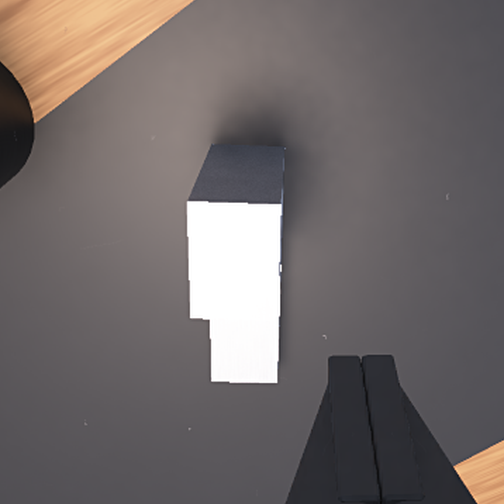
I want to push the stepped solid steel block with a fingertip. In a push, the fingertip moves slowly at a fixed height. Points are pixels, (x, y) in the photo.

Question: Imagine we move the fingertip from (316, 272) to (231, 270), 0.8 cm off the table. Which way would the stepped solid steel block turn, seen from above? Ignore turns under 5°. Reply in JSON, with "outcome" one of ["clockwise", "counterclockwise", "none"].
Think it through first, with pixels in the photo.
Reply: In the photo, it goes mostly left.
The center of mass is at (242, 248). Projected to the push's height, it's at (246, 229).
The push's line passes below the center of mass.
Pushing left, below the center of mass, turns it clockwise.
Answer: {"outcome": "clockwise"}
